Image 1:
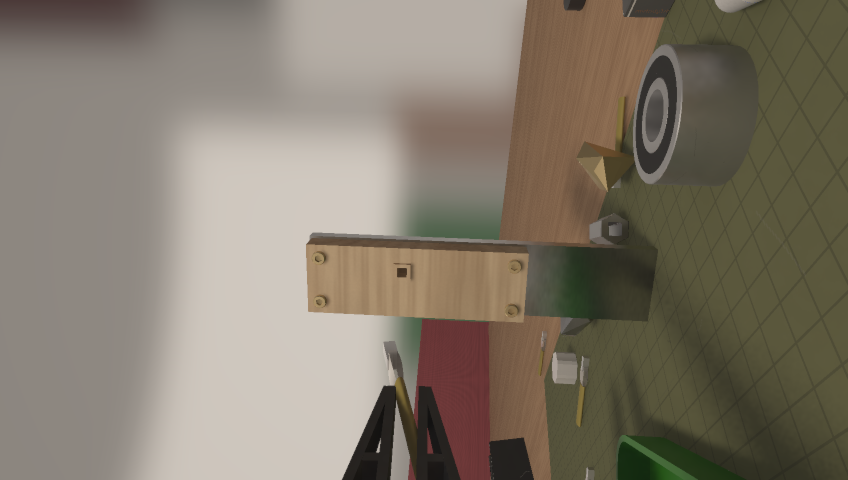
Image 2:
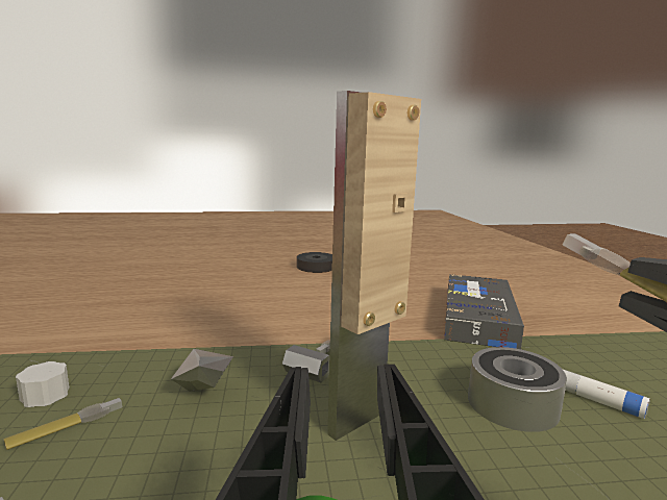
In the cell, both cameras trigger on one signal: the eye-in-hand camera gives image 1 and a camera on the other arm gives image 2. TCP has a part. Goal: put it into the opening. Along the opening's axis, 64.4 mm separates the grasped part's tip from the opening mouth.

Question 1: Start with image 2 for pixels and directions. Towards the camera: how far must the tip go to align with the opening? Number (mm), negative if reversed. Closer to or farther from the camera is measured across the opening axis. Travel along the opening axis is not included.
0
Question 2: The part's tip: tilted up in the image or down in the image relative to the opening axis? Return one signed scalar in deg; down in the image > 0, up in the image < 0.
-19
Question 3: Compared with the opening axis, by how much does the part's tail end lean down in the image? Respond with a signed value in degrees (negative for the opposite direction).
19
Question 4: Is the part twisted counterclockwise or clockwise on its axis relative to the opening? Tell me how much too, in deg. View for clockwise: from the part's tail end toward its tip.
Hard to tell from this view: somewhere between 18° clockwise and 11° counterclockwise. A closer look or another angle would help.
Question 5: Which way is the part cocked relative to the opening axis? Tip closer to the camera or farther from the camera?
Farther
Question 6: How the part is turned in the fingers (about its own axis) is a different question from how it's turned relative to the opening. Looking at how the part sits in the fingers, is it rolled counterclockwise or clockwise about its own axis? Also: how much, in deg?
Unclear from this view: somewhere between 6° clockwise and 23° counterclockwise. A closer look or another angle would help.
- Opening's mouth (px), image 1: (401, 272)
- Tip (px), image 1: (388, 345)
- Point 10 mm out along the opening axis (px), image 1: (399, 281)
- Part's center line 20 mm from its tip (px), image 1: (400, 391)
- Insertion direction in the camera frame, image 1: [0.07, -0.28, 0.96]
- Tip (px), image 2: (568, 239)
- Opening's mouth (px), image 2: (401, 203)
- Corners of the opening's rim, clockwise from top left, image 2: (398, 198), (404, 197), (404, 207), (397, 208)
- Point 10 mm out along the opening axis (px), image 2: (421, 206)
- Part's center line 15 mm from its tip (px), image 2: (615, 265)
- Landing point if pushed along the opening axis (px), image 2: (399, 210)
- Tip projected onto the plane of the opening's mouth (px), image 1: (408, 274)
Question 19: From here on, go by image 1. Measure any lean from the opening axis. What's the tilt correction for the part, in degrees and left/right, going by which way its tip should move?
19° right
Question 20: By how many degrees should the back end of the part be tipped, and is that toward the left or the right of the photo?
19°, toward the left.
